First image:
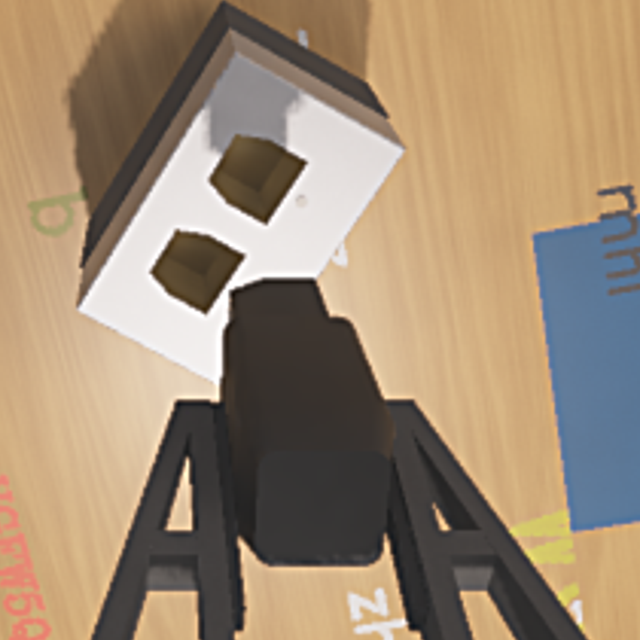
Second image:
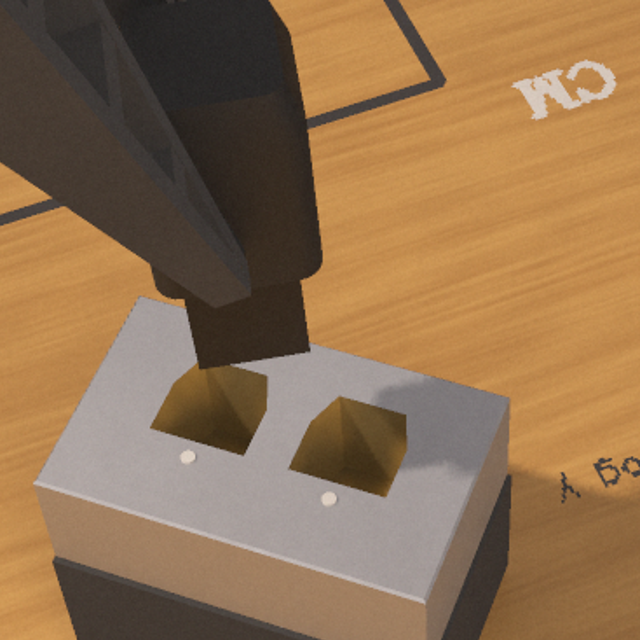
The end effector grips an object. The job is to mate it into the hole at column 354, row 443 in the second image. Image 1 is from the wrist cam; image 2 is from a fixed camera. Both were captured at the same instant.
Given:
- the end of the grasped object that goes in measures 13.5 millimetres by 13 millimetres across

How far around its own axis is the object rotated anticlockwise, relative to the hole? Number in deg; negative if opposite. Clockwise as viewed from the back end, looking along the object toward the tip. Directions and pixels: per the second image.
29.5
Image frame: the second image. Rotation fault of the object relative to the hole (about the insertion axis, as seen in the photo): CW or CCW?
CCW
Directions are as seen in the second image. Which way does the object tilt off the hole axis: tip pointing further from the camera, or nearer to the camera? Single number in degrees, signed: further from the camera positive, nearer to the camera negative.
2.5
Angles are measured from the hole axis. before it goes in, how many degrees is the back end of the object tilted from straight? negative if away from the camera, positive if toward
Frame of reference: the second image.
+2.5°
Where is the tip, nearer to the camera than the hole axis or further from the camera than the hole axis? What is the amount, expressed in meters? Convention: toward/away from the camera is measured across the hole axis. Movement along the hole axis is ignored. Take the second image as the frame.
0.001 m nearer
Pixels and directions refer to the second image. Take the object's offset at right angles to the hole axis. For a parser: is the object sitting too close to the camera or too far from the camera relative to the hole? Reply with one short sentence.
It is too close to the camera.
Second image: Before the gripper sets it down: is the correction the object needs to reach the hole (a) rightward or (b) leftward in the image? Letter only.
a
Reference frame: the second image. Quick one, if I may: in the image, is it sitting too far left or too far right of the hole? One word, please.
left
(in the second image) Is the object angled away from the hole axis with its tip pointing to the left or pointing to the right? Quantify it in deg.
1.3 degrees right
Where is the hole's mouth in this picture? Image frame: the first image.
[254, 175]
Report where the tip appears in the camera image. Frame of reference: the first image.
[270, 316]
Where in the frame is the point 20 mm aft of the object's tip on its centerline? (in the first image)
[289, 387]
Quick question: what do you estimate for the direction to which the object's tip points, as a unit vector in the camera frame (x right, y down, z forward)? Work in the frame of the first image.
[0.00, -0.31, 0.95]
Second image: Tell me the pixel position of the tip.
[248, 318]
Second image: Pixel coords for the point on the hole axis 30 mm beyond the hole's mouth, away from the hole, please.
[344, 302]
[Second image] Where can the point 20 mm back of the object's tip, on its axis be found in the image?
[229, 214]
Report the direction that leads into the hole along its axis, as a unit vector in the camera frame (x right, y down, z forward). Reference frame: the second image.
[0.05, 0.59, 0.81]
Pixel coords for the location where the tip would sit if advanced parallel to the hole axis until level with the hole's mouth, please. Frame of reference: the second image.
[268, 460]
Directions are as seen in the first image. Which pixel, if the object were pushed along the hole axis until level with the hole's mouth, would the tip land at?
[255, 239]
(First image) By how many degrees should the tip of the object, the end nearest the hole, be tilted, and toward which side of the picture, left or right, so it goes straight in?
2.0° to the right
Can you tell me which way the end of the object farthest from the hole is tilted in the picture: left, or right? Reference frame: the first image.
Right
